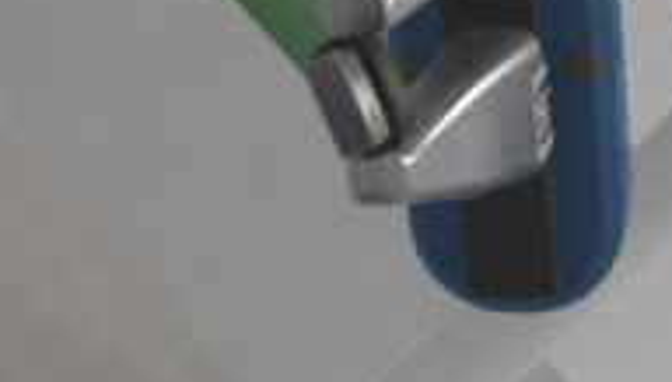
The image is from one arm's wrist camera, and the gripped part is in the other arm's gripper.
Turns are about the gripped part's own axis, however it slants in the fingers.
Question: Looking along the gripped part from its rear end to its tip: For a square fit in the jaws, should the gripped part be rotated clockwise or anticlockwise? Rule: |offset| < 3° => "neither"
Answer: anticlockwise
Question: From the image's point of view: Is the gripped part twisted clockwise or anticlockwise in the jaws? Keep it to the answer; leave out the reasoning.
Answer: anticlockwise
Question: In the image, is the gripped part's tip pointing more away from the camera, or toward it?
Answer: toward
